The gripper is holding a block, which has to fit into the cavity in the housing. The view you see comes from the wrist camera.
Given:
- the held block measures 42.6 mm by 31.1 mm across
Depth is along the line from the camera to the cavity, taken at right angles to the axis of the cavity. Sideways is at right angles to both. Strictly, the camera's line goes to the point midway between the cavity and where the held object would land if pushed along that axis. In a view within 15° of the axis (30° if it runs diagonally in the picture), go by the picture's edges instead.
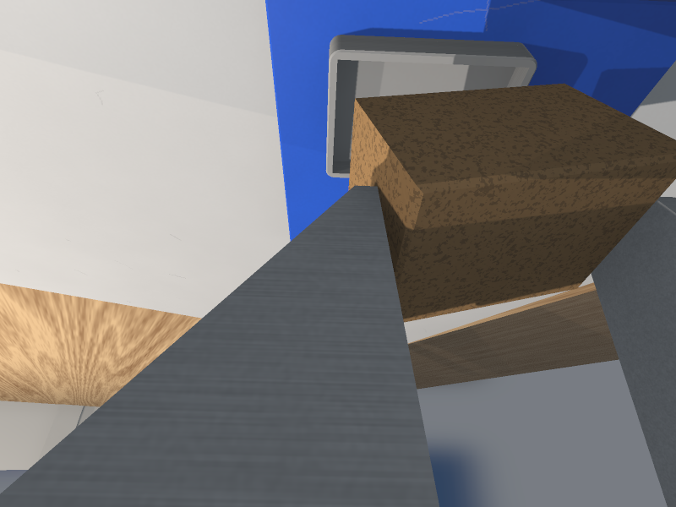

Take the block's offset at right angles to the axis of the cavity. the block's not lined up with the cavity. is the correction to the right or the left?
to the left
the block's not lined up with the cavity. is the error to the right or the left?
to the right
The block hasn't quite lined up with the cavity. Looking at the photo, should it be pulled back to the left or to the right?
It should be pulled back to the left.
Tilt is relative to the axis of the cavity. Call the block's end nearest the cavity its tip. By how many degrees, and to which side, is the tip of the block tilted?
15° to the left
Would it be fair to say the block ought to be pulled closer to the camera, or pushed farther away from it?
pushed
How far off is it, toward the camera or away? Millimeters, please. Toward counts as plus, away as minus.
+3.2 mm
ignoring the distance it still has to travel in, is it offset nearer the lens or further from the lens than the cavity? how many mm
nearer the lens, 3.2 mm
